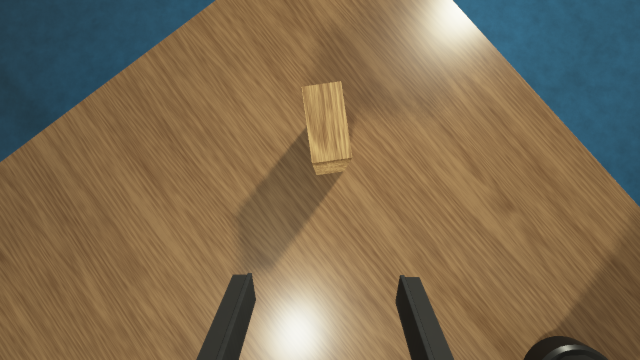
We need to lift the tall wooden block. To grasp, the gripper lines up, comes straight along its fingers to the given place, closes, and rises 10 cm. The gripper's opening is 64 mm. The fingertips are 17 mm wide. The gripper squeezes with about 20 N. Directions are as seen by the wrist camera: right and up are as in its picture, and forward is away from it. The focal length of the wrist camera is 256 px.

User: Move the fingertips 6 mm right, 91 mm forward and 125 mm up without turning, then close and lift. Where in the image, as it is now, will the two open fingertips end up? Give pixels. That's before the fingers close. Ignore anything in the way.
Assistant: [290, 84] and [369, 84]

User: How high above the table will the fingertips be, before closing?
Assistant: 99 mm

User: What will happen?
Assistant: It's held firmly, and lifts cleanly.

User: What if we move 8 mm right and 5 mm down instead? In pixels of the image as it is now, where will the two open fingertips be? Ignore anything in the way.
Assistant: [271, 296] and [415, 298]

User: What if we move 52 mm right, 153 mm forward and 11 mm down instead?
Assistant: [341, 236] and [403, 237]
